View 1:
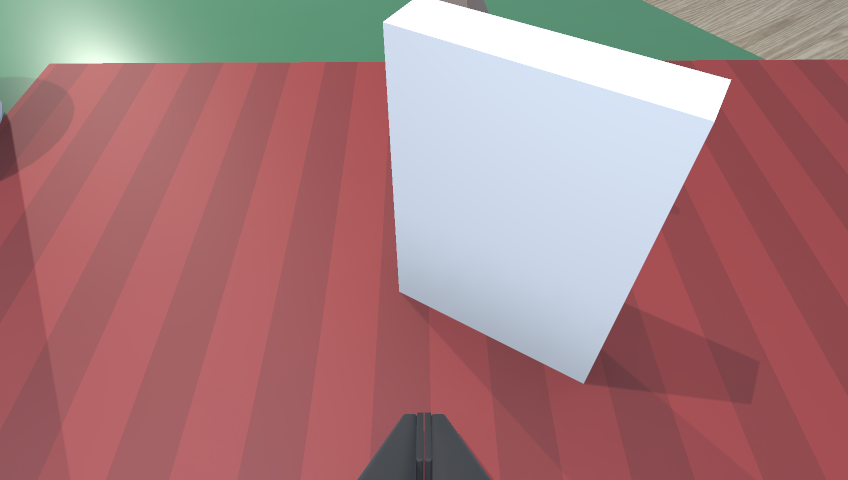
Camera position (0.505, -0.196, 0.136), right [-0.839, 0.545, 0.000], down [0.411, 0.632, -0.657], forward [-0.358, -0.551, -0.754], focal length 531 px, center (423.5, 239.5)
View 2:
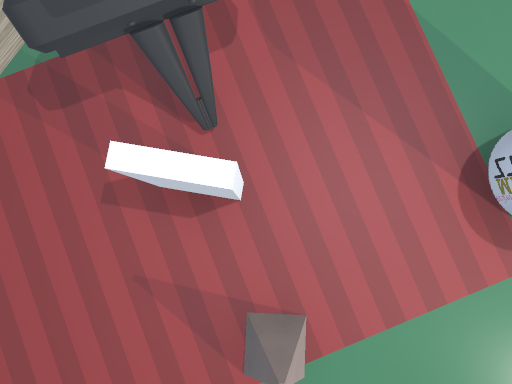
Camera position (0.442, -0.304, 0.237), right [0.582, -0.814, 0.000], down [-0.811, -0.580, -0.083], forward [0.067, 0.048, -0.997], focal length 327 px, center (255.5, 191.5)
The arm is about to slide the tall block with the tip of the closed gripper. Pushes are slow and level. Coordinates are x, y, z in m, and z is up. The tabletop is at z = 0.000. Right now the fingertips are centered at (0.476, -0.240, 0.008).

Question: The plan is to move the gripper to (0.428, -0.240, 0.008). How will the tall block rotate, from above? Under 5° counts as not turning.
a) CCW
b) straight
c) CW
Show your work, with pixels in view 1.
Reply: The push goes from (423, 421) to (568, 331).
In view 1, it goes mostly right.
The center of mass is at (513, 218). Projected to the push's height, it's at (497, 303).
The push's line passes below the center of mass.
Pushing right, below the center of mass, turns it counterclockwise.
Answer: a

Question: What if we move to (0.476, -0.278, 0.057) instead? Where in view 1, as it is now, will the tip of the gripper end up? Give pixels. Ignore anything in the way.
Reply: (327, 186)

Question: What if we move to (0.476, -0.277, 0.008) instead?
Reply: (353, 315)

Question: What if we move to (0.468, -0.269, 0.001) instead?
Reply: (394, 333)

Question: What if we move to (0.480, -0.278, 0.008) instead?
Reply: (338, 318)
